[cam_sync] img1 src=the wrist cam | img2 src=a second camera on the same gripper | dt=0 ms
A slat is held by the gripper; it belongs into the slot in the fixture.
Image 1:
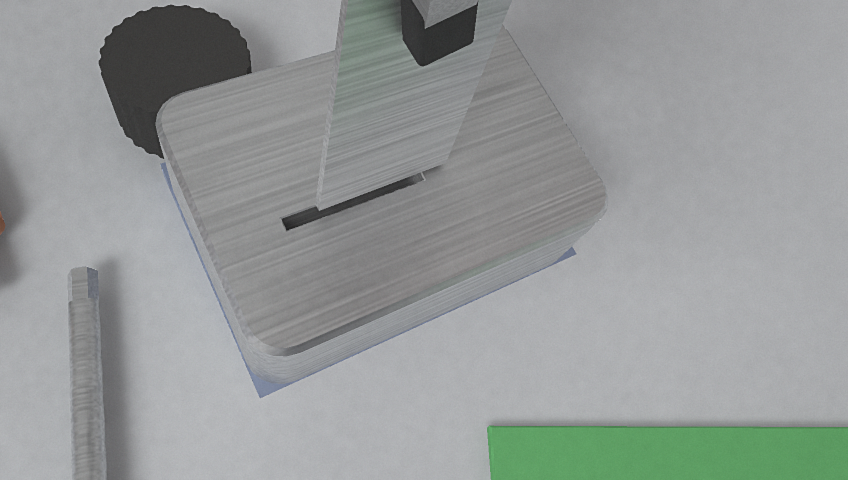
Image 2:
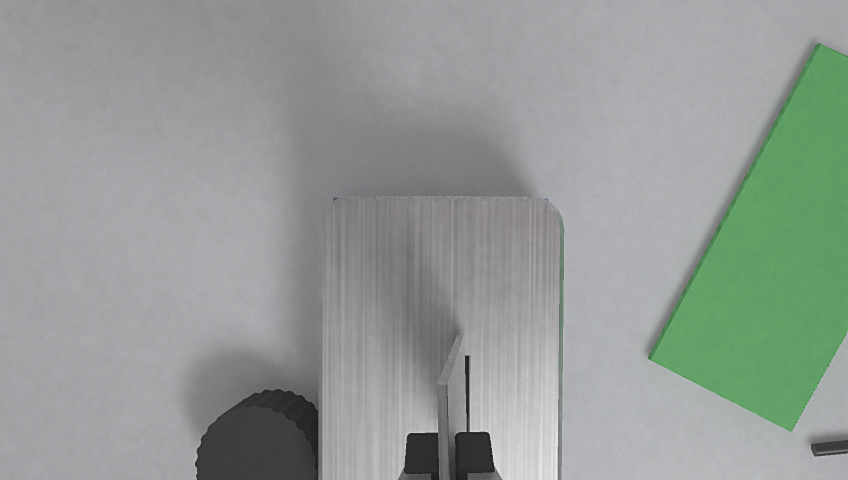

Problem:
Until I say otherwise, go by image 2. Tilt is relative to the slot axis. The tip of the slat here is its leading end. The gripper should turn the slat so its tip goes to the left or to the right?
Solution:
So the tip goes to the left.
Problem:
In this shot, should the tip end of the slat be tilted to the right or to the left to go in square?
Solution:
It should be tilted to the left.
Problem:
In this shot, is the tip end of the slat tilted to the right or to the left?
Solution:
It's tilted to the right.
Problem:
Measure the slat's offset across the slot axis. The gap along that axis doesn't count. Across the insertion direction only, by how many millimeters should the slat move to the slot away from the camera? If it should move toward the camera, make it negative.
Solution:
+8 mm
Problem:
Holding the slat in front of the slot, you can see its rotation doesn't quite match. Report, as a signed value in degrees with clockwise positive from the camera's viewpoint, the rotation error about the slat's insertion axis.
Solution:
-2 degrees
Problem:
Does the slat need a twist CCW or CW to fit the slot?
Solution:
It needs a 2° twist CW.
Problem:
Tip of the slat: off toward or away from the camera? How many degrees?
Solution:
Away, 3°
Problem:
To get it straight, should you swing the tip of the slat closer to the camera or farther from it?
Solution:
closer
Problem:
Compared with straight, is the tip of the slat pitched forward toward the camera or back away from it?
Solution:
The tip is pitched back away from the camera.
